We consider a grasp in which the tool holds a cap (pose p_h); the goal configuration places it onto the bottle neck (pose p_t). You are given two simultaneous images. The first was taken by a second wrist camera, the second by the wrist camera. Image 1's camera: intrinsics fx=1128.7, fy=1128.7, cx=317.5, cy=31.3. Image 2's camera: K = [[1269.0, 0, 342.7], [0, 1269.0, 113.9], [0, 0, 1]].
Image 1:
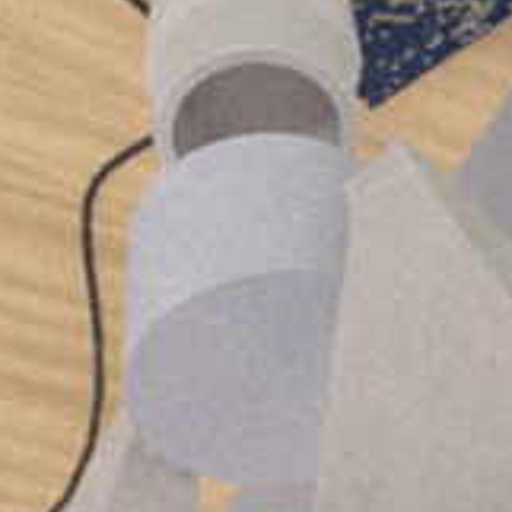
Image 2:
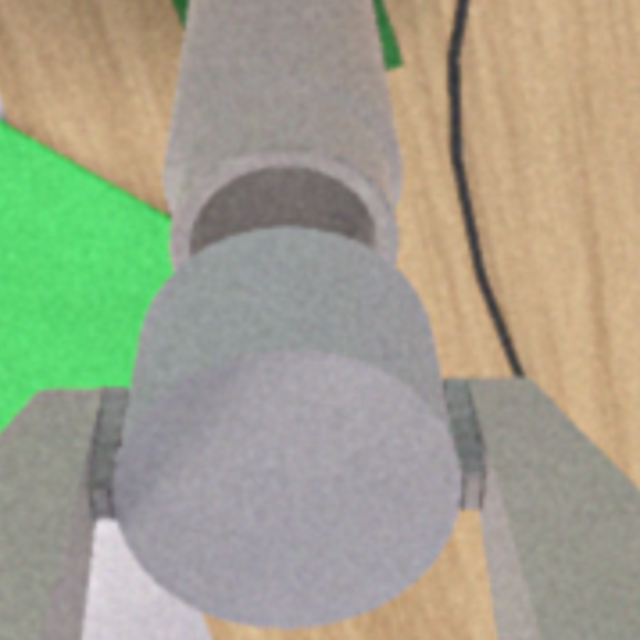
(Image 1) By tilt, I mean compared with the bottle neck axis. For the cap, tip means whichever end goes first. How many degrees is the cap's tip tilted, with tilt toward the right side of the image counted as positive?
-2°

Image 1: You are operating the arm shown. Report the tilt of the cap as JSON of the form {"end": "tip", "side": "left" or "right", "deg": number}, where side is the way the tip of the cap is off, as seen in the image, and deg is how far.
{"end": "tip", "side": "left", "deg": 2}

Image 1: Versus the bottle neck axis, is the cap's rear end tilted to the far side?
Yes

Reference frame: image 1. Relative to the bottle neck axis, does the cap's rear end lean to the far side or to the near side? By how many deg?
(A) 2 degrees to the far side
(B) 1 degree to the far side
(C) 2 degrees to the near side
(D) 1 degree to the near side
A
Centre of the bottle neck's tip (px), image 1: [256, 135]
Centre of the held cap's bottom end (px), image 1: [261, 238]
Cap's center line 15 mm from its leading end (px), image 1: [272, 332]
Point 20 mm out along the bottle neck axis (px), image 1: [261, 230]
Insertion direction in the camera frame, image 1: [-0.08, -0.49, 0.87]
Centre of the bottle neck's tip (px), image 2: [284, 248]
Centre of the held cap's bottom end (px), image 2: [286, 356]
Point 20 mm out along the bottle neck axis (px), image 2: [285, 348]
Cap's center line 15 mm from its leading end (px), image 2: [287, 445]
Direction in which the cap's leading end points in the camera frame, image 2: [-0.05, -0.39, 0.92]
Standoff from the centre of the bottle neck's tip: 21.4 mm
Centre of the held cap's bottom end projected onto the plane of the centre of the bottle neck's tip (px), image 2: [285, 248]
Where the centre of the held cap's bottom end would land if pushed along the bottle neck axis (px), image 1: [256, 135]

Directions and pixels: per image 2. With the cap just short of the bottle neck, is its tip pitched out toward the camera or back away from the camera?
Back away from the camera

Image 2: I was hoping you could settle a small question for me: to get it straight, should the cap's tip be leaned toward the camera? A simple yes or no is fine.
Yes
